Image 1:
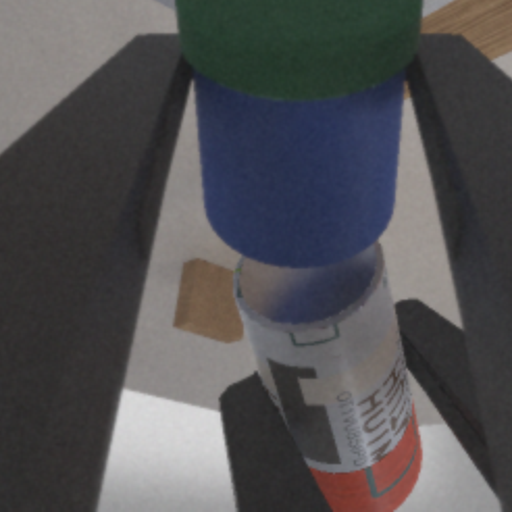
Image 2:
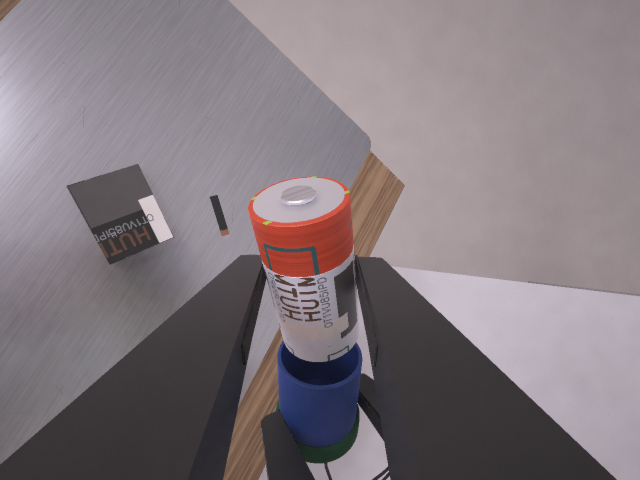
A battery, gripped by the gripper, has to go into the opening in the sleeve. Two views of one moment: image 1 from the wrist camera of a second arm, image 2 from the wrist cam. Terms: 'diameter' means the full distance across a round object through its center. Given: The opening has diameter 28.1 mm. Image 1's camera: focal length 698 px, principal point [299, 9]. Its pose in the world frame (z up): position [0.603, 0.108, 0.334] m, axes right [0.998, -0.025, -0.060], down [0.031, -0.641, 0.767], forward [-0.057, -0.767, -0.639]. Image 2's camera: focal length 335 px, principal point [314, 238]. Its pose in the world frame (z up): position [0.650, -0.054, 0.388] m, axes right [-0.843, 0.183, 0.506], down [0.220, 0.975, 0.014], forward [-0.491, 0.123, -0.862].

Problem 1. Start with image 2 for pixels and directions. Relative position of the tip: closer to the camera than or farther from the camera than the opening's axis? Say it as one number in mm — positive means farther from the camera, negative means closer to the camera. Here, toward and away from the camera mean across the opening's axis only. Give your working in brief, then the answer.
Image 2: tip at [321, 329], opening at [319, 353]
Image 1: tip at [307, 266], opening at [299, 194]
Let g be the gap along the axis, d the offset away from image 2's camera, and s the offset to the right in image 2
s ≈ 0.1 mm
In image 2 it looks 7.7 mm out along the axis: 0.71 g + 0.71 d = 7.7
In image 1 it looks 11.6 mm out along the axis: 0.73 g - 0.58 d + 0.35 s = 11.6
Solving: g = 13.6 mm, d = -2.8 mm
Answer: -2.8

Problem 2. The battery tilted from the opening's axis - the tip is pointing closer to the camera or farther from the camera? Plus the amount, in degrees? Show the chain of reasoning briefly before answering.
If it were straight, the battery would be seen about 49° from end-on
It's seen about 41° from end-on
Its rear end leans 49 - 41 = 8° closer to the camera, so its tip points farther from the camera
Answer: 8° farther

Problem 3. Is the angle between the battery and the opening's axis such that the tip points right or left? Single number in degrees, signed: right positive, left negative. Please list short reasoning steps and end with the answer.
Tip at [321, 329]
50 mm back along its center line: [298, 197]
If it were straight, that would be at [326, 185]
The difference has a component of 26.4 px left
At about 3.81 px/mm, that's 26.4 / 3.81 = 6.9 mm
Its rear end leans asin(6.9 / 50) = 8° that way, so its tip points right
Answer: +8
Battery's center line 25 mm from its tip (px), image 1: [333, 367]
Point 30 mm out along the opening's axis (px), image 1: [299, 319]
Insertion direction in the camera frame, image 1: [0.00, -0.88, -0.47]
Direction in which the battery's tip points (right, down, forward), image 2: [0.12, 0.82, 0.56]
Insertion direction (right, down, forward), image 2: [-0.02, 0.90, 0.44]
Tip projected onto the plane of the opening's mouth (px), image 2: [319, 359]
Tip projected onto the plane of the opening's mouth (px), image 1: [307, 205]

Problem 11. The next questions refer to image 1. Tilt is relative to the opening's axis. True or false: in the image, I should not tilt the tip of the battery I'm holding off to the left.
True
